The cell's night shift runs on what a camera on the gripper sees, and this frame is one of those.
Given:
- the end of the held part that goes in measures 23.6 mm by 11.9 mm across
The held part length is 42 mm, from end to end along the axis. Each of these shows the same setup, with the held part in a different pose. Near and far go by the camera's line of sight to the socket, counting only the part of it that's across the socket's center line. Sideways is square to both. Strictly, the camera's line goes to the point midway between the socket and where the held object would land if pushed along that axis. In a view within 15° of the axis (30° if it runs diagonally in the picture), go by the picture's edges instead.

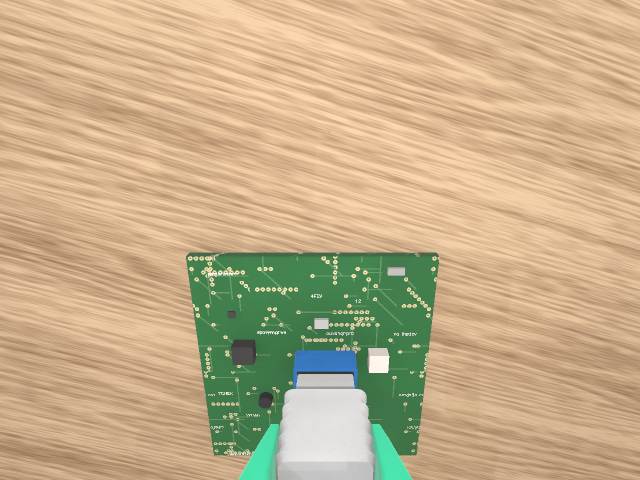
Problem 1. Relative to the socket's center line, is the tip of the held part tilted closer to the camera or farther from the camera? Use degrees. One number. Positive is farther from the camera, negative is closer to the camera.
0
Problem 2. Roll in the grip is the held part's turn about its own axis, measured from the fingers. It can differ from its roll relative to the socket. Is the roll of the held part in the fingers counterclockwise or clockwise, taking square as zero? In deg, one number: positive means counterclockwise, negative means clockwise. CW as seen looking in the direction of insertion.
0
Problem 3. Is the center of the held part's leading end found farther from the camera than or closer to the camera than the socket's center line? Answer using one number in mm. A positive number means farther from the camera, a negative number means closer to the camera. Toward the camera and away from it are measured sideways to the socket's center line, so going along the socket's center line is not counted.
0.0
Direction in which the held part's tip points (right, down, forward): [0.00, -0.32, 0.95]

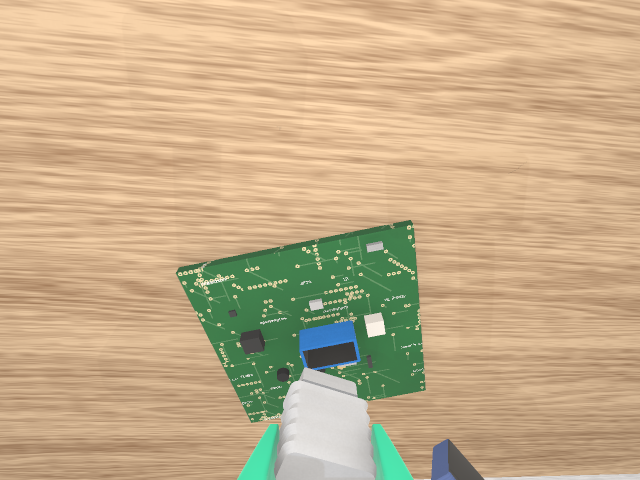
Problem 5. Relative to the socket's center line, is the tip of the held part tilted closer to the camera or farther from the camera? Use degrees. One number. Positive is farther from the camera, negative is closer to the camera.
+11
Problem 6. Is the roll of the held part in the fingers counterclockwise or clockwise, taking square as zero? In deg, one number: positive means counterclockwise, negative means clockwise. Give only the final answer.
-20
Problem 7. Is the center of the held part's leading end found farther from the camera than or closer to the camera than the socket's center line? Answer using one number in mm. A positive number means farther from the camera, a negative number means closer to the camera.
-1.9
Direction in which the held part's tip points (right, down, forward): [0.00, -0.32, 0.95]

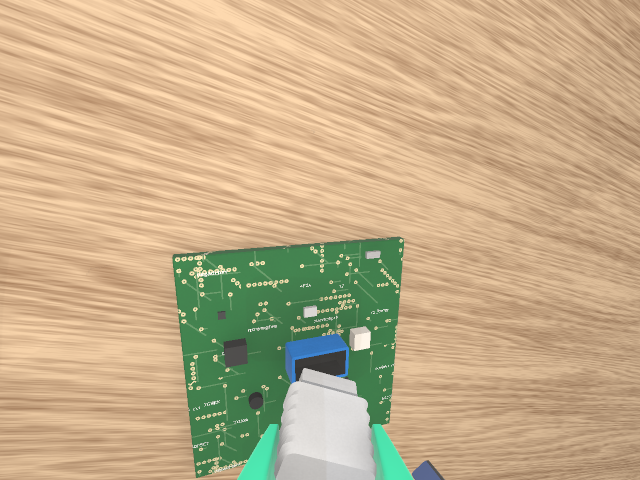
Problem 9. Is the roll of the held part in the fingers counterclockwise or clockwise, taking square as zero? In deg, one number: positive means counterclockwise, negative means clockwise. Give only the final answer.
-18
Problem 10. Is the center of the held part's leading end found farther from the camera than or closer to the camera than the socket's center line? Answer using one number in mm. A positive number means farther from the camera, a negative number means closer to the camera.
+0.7
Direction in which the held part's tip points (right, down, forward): [0.00, -0.32, 0.95]

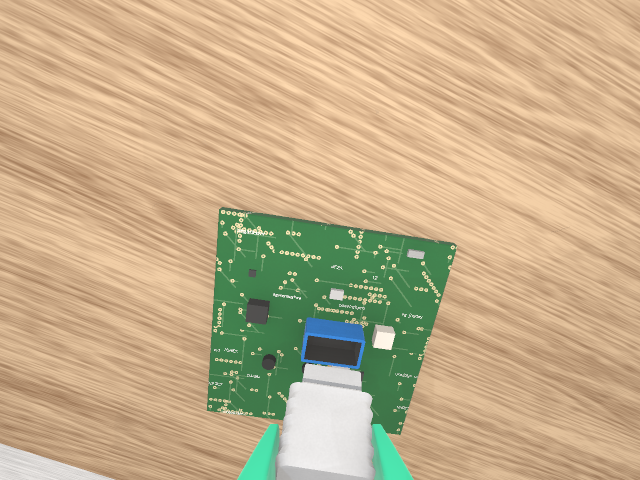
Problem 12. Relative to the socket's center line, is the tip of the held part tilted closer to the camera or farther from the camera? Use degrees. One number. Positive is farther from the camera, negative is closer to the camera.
-10
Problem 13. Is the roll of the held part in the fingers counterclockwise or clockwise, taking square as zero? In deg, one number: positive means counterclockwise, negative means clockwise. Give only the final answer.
-7
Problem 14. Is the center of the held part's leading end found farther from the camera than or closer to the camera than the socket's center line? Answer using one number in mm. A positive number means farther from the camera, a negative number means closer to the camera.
+4.4
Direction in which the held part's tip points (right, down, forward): [0.08, -0.48, 0.87]

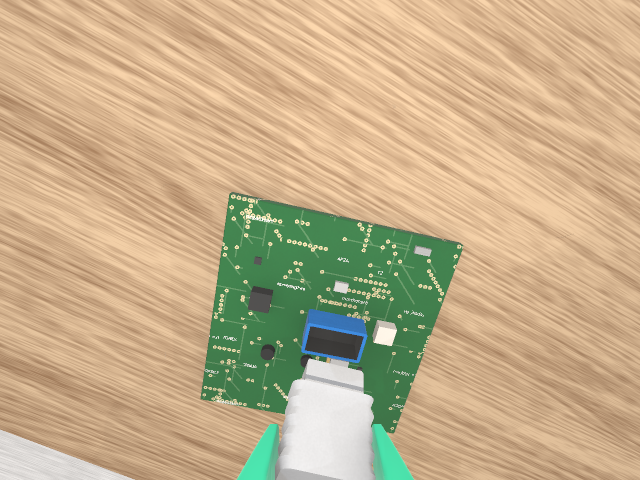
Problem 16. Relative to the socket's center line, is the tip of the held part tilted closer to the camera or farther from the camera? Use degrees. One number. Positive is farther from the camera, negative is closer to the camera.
-16
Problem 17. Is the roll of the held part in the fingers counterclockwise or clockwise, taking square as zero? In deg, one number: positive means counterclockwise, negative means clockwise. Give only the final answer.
-15
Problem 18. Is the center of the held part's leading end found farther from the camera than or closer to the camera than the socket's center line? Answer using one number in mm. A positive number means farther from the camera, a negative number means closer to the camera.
+5.8
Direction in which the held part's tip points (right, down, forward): [0.09, -0.56, 0.82]

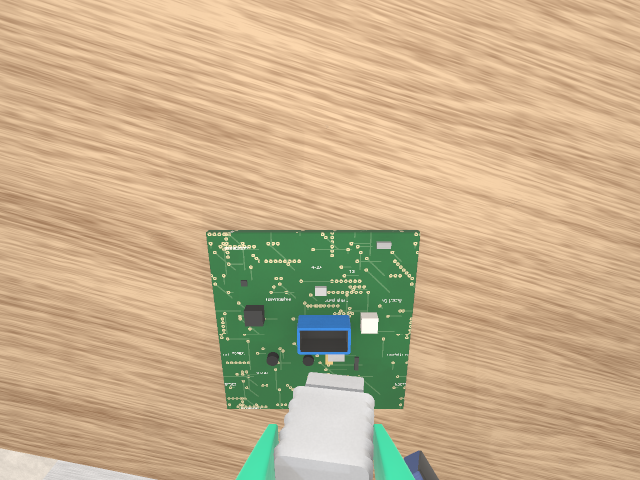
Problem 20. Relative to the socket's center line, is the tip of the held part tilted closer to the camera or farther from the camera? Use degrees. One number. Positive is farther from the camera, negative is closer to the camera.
+1
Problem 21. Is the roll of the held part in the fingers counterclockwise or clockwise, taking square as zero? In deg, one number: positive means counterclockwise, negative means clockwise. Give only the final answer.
0
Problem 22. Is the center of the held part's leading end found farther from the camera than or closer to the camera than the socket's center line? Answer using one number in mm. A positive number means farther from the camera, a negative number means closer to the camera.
+1.7
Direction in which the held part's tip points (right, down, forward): [0.15, -0.31, 0.94]

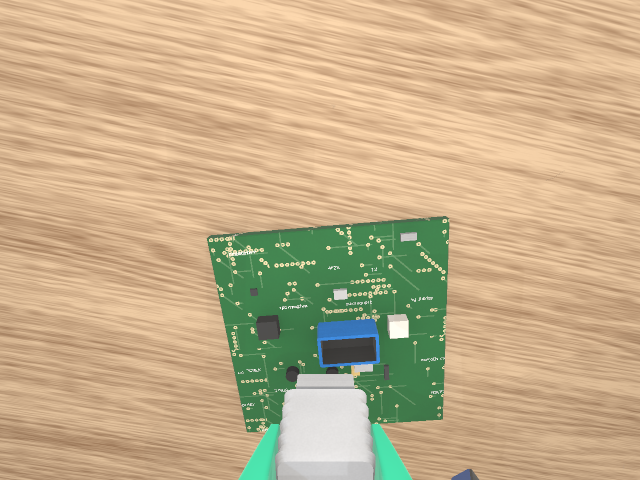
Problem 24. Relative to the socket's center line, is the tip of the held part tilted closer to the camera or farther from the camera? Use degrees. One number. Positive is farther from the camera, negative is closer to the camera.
0
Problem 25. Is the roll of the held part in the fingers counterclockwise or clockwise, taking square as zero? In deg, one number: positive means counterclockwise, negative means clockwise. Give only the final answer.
0
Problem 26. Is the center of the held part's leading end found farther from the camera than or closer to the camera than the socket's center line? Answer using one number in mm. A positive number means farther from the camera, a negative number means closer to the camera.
+9.4
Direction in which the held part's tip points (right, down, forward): [0.00, -0.32, 0.95]

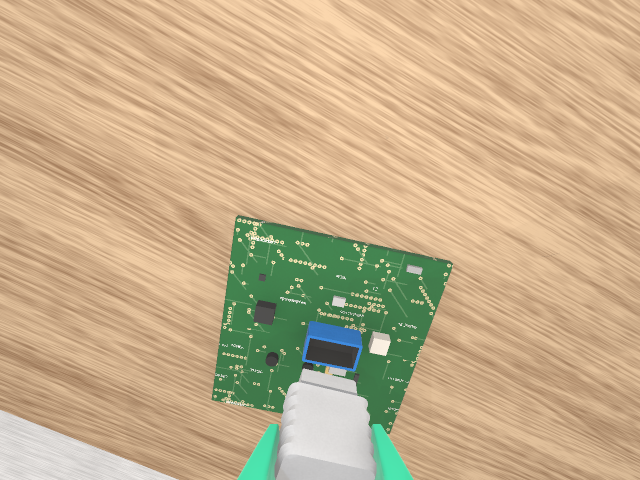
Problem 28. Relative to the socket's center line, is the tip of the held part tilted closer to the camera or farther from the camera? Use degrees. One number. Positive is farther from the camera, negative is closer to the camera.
+1
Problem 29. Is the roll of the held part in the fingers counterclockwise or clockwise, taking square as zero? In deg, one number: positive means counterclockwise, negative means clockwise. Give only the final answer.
-16
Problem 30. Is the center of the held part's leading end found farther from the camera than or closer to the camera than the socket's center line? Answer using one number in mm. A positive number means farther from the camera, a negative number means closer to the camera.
-0.5
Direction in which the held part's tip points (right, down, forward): [0.00, -0.32, 0.95]
